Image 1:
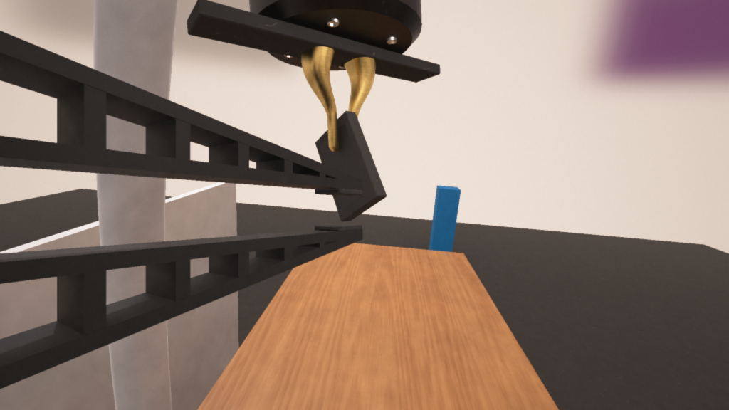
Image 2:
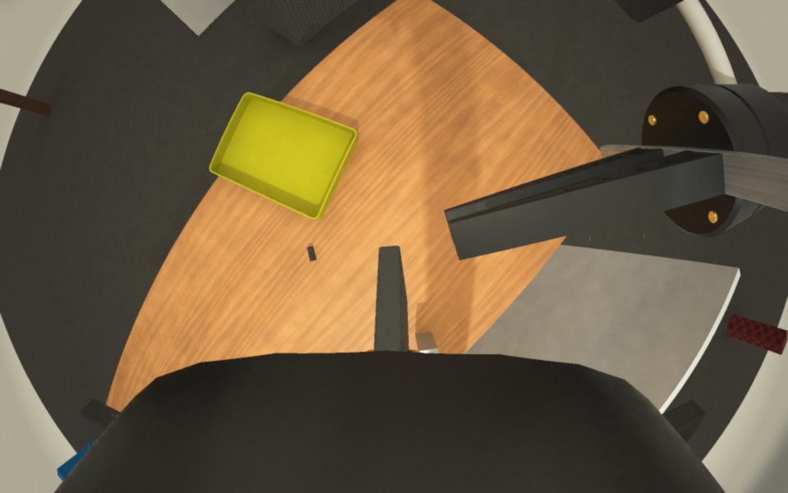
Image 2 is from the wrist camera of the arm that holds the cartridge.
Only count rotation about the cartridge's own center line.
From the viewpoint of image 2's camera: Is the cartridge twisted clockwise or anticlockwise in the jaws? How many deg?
7 degrees anticlockwise
